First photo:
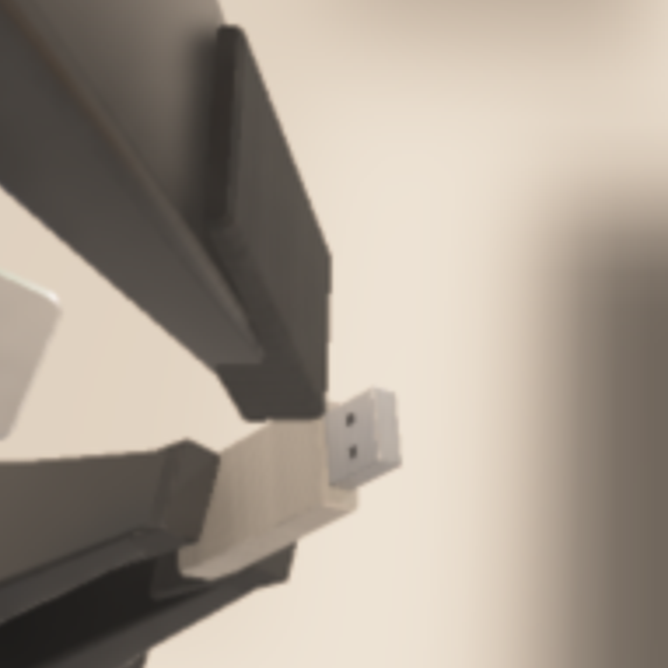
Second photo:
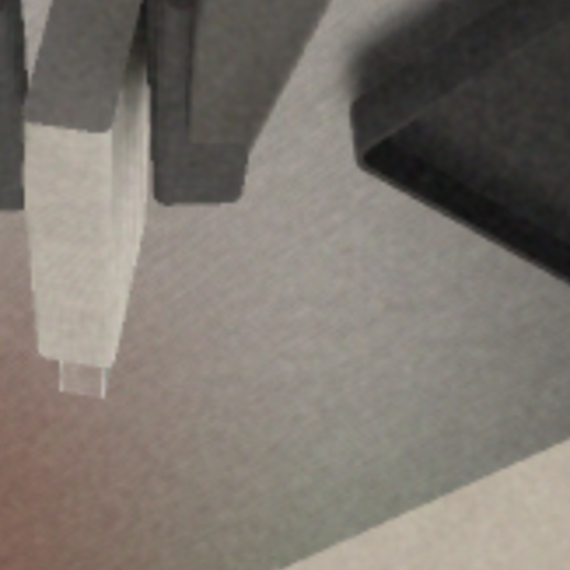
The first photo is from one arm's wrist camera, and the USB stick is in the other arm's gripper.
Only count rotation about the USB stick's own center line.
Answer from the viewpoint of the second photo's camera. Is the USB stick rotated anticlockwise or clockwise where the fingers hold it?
Clockwise
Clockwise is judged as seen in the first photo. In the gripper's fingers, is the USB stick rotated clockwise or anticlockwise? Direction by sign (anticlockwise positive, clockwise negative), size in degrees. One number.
13.0
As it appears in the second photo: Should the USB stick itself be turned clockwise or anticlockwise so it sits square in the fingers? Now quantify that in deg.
13.0 degrees anticlockwise
